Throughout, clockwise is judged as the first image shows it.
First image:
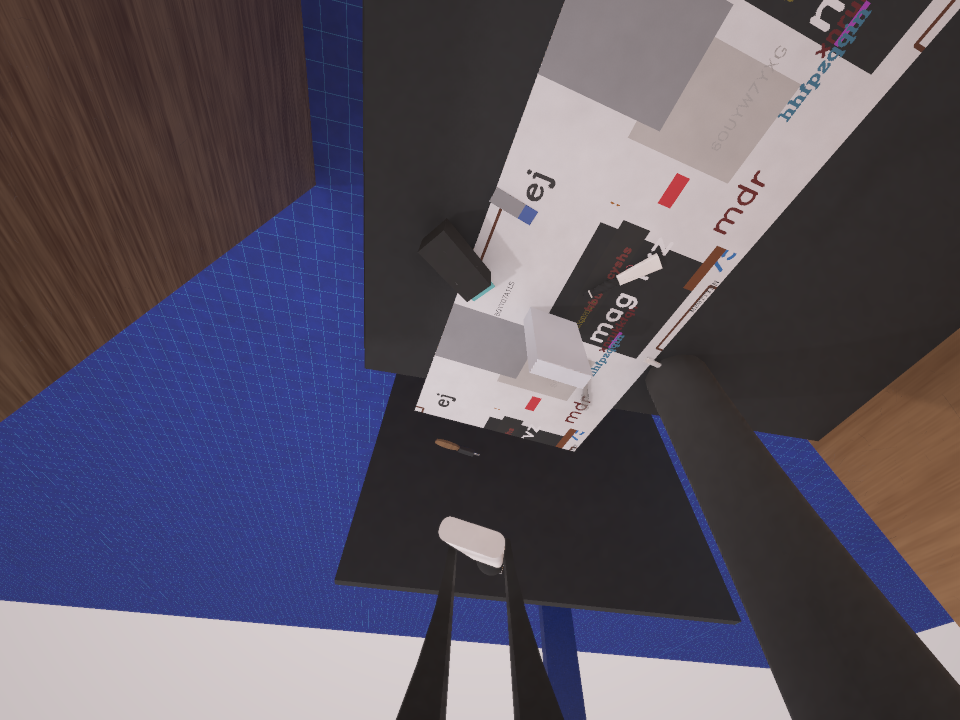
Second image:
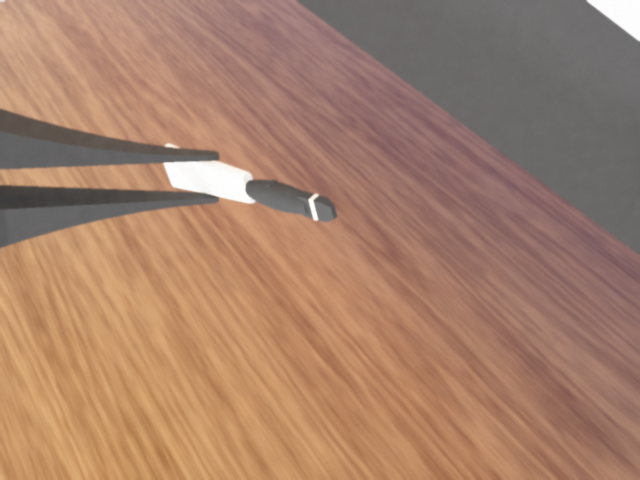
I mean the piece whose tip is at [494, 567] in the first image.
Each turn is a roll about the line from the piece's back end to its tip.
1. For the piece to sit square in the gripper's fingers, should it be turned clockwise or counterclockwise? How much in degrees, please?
counterclockwise, 18°
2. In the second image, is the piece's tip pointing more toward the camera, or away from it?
toward
